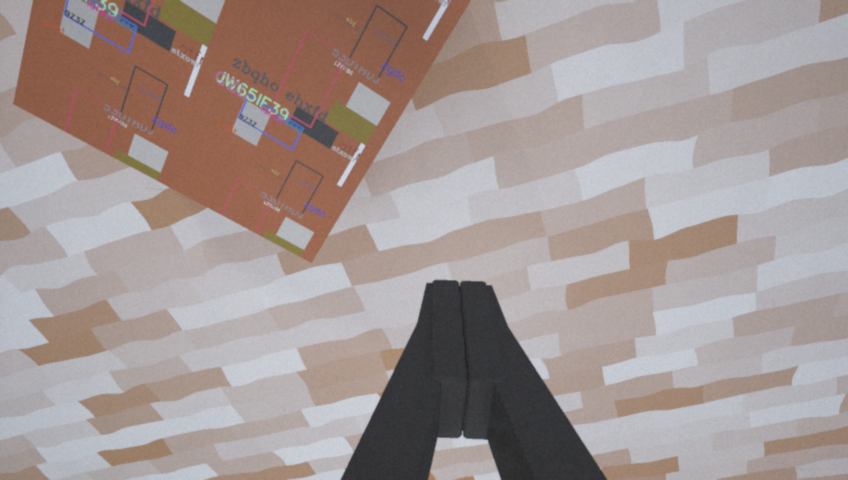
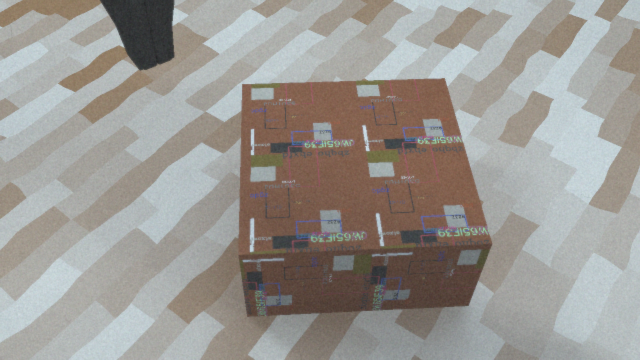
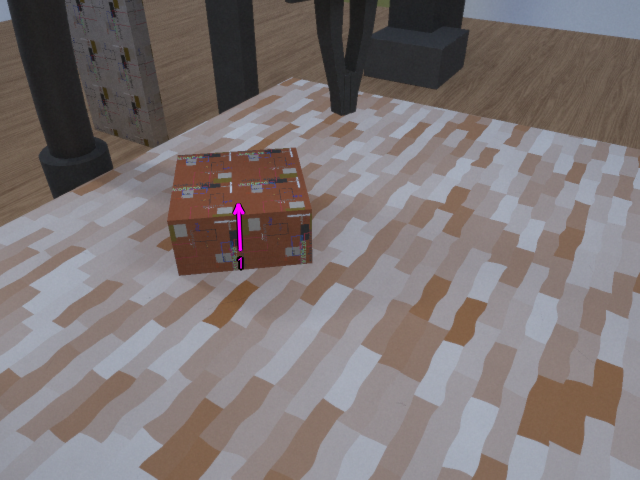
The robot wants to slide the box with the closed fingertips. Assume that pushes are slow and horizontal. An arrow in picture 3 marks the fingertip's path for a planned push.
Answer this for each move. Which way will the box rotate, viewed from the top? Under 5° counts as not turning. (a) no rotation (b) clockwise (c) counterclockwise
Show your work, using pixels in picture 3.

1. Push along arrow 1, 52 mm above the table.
Center of mass: [241, 206]
Path: [240, 249] to [238, 205]
Looking along the push, its line passes 3 mm left of the center of mass.
That leaves almost no lever to turn it.
Answer: a
